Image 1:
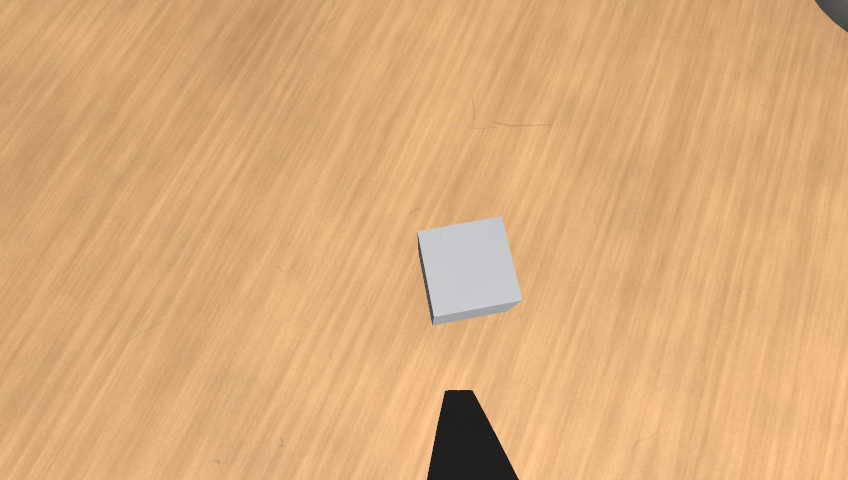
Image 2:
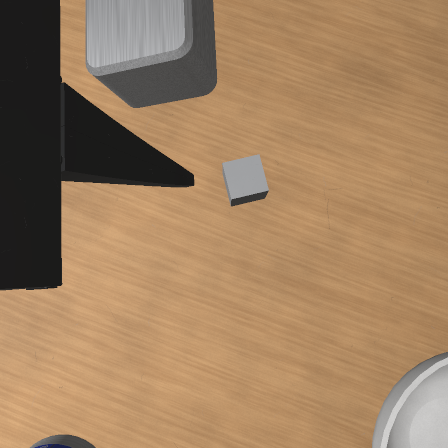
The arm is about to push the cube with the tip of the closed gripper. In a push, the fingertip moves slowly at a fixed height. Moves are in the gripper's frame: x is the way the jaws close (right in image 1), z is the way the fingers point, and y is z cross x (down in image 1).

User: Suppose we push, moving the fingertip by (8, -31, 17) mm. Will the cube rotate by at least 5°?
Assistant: Yes.
